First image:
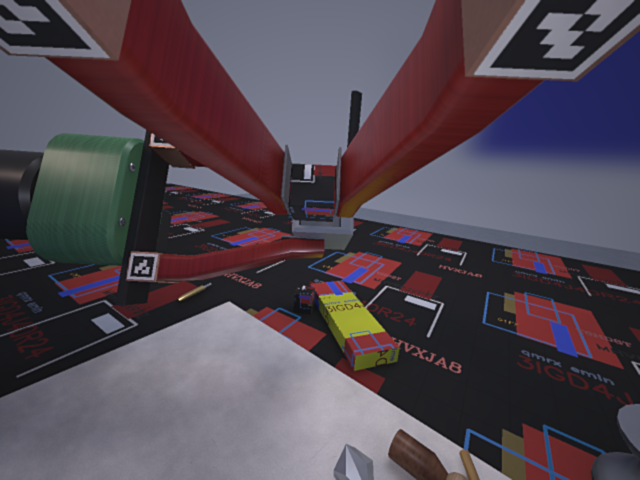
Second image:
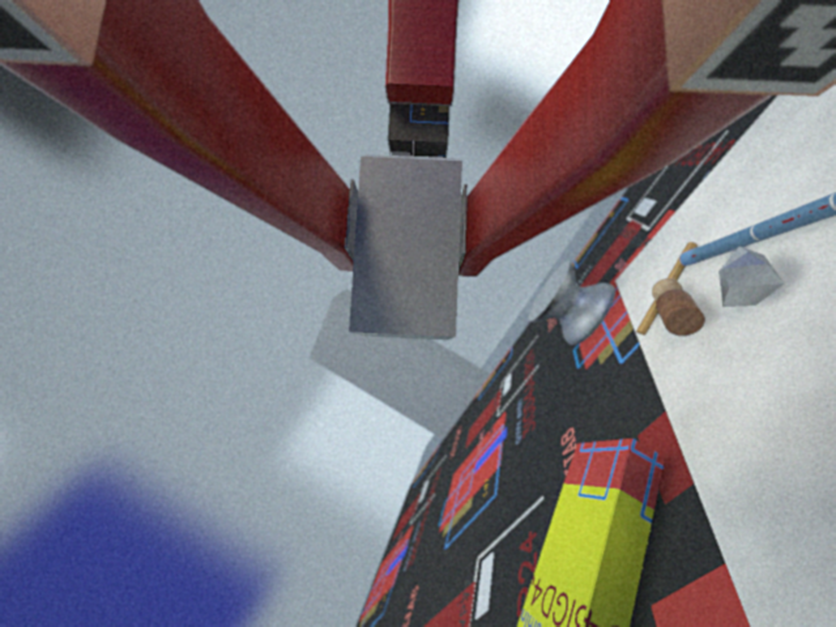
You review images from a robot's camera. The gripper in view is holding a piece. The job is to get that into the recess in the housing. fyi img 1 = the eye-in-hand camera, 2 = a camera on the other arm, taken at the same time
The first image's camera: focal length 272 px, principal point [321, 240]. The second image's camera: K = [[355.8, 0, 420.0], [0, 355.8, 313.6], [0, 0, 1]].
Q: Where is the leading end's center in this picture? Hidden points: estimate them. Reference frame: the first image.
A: [314, 202]
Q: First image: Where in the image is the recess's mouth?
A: [320, 205]
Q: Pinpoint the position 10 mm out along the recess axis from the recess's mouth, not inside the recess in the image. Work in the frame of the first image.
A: [320, 200]
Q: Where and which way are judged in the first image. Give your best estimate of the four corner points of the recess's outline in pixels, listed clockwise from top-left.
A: [301, 185], [342, 187], [340, 227], [298, 225]
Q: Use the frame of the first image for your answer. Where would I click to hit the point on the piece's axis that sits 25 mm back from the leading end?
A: [312, 186]
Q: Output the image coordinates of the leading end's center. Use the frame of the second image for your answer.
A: [418, 159]
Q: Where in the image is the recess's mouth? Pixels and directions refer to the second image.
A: [418, 176]
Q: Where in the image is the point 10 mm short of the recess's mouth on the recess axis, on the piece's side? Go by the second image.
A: [419, 151]
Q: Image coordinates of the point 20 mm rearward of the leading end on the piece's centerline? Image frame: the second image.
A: [420, 110]
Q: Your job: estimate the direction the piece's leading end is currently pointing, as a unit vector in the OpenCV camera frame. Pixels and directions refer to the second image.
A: [-0.05, 0.99, -0.10]
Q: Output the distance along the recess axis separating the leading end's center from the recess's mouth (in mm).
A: 5 mm
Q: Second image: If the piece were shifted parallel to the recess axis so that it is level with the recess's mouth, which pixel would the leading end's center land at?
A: [417, 171]
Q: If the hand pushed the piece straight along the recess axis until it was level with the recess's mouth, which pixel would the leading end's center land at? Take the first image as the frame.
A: [314, 205]
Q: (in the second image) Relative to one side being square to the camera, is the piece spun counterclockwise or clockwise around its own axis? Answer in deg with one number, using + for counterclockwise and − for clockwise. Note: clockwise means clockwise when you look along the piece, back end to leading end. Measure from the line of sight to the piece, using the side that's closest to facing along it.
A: -2
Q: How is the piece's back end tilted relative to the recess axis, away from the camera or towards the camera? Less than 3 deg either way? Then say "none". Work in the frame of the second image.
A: none
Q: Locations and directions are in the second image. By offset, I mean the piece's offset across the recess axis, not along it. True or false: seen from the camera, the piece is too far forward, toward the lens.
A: True
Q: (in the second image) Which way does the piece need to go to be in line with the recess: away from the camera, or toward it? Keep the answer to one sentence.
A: It needs to go away from the camera.
